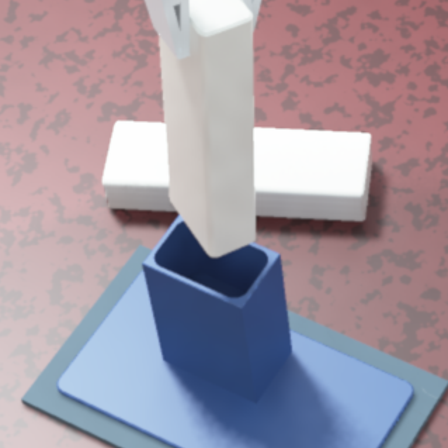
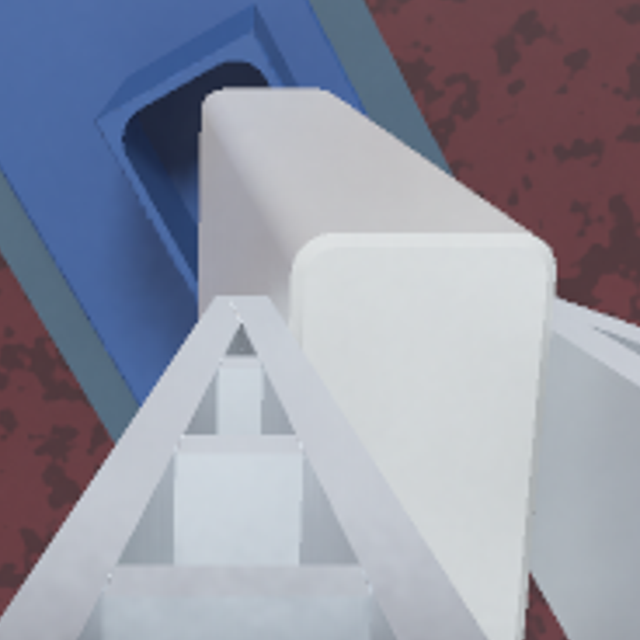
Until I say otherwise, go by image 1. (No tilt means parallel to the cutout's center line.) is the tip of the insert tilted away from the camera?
no
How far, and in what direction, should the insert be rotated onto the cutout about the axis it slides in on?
30 degrees counterclockwise
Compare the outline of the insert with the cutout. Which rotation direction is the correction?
Counterclockwise
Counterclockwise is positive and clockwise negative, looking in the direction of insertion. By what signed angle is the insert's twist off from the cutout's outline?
-30°
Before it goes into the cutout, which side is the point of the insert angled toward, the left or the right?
It's angled toward the left.
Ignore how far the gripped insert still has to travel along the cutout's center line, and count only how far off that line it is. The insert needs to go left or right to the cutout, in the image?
Left
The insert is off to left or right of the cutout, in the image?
Right
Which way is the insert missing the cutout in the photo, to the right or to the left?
It's missing it to the right.
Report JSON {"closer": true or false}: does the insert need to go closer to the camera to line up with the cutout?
{"closer": true}
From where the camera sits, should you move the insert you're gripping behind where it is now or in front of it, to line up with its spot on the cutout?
In front
